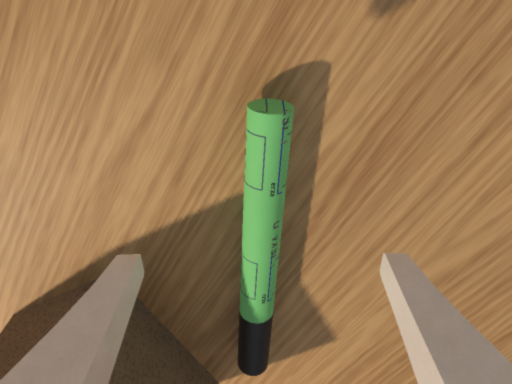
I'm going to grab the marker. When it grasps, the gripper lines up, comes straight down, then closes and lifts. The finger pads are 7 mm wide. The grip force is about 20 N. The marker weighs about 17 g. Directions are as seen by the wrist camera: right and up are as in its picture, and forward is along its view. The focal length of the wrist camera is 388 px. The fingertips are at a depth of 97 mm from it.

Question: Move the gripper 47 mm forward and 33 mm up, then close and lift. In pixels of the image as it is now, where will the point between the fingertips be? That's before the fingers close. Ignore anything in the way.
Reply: (260, 151)

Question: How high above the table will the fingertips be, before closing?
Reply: 5 mm

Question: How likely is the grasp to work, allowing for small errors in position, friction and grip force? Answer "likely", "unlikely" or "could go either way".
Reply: likely
